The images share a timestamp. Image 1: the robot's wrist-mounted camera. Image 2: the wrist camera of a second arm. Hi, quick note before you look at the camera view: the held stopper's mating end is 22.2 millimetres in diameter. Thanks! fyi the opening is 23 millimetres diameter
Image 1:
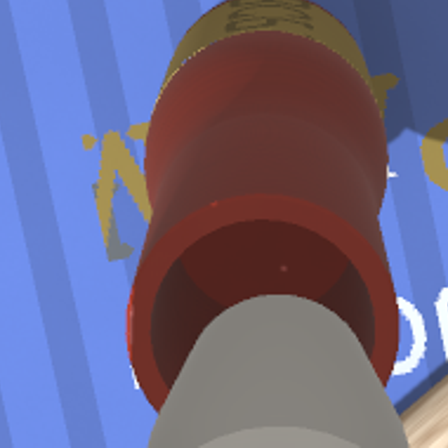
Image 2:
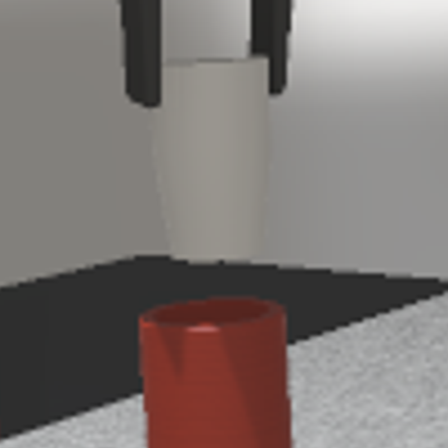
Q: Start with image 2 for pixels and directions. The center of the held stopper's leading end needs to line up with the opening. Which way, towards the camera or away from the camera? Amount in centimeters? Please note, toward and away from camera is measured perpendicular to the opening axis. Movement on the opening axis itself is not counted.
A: Away, 0.04 cm
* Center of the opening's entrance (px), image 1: [262, 329]
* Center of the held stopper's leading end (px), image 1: [277, 384]
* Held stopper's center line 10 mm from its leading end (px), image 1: [278, 428]
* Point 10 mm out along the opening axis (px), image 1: [262, 367]
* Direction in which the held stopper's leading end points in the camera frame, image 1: [0.00, -0.08, 1.00]
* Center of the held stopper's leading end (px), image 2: [218, 253]
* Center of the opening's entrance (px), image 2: [211, 312]
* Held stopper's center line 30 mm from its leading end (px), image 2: [209, 96]
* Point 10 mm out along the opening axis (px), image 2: [208, 260]
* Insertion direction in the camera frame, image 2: [0.05, 0.99, 0.09]
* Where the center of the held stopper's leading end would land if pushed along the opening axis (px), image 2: [221, 311]
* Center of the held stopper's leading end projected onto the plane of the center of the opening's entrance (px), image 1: [277, 341]
